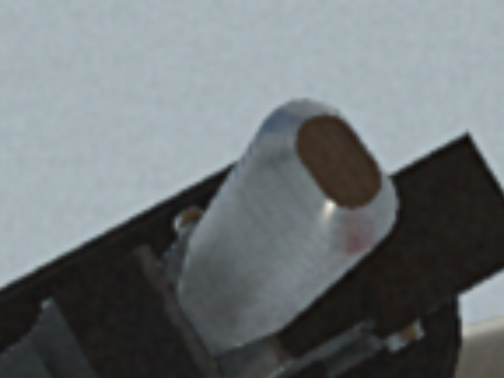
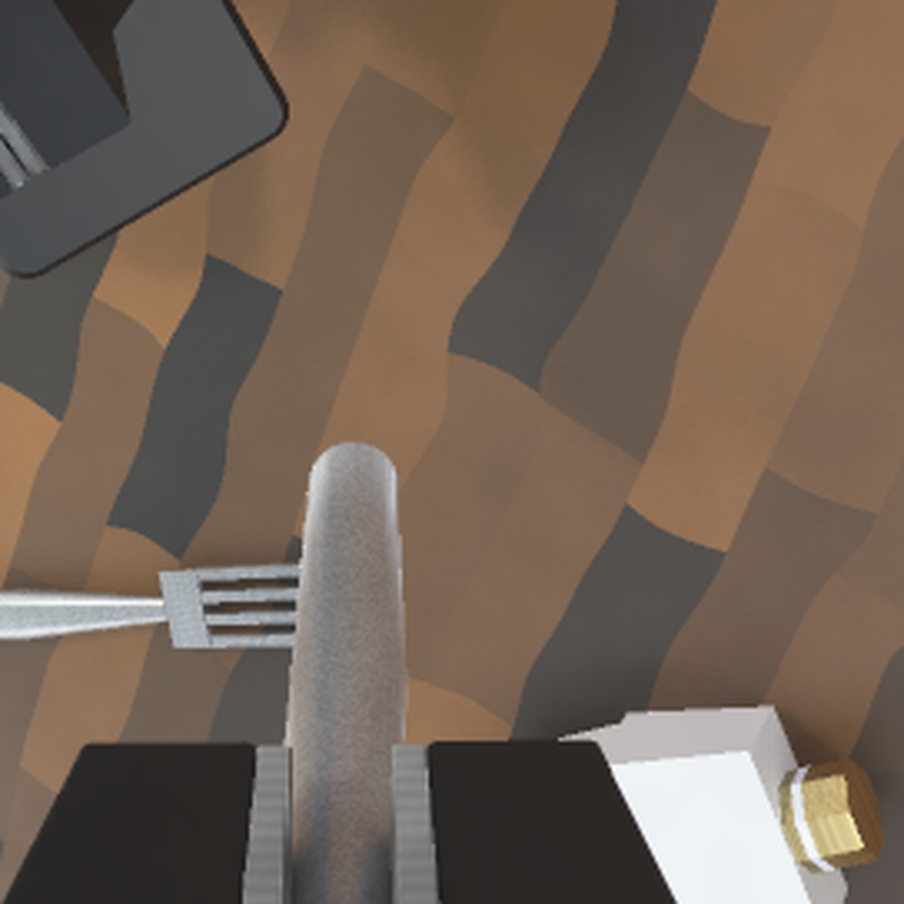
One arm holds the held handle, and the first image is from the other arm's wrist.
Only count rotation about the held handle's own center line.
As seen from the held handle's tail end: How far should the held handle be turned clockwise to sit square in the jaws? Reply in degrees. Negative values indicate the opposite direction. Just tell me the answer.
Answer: -5.5
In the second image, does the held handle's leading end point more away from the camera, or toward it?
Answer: Away
